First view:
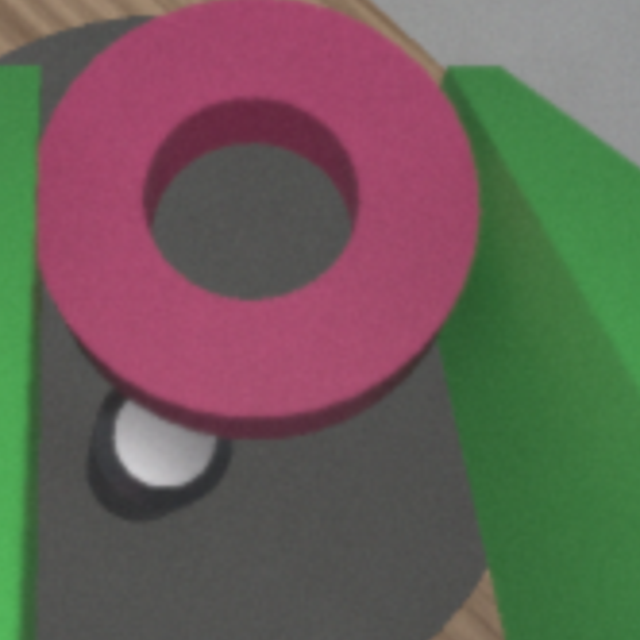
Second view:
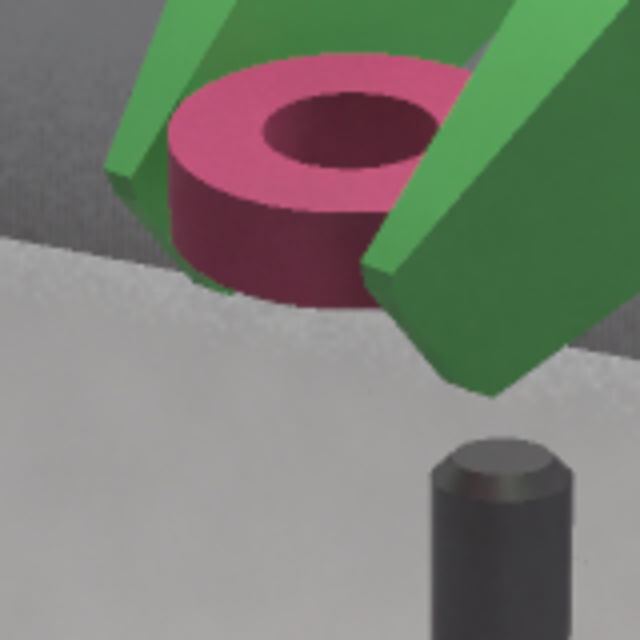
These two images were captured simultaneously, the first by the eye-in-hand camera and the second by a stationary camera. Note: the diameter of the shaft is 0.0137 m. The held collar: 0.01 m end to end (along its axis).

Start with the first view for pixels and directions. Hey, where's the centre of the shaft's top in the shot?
(165, 435)
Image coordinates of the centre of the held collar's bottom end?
(251, 235)
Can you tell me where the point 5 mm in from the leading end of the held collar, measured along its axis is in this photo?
(250, 216)
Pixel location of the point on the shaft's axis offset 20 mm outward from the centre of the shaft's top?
(180, 415)
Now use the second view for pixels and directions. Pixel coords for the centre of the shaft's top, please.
(502, 456)
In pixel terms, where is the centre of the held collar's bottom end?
(350, 226)
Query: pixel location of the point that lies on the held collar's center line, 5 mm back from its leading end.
(350, 178)
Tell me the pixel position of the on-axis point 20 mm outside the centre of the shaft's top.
(504, 258)
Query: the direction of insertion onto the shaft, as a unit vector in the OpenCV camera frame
[0.04, 0.93, 0.38]
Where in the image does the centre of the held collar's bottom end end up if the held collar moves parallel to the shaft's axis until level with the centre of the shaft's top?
(351, 475)
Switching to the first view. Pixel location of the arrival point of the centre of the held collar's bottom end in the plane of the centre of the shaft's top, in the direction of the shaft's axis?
(220, 289)
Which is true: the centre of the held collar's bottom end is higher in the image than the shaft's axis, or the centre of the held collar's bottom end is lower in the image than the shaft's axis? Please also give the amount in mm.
14 mm higher
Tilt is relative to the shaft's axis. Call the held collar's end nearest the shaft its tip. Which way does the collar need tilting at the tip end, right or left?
Left
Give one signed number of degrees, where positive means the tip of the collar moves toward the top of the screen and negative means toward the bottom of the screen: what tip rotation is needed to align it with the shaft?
5
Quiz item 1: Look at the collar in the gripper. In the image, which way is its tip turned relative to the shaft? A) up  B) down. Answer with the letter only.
B
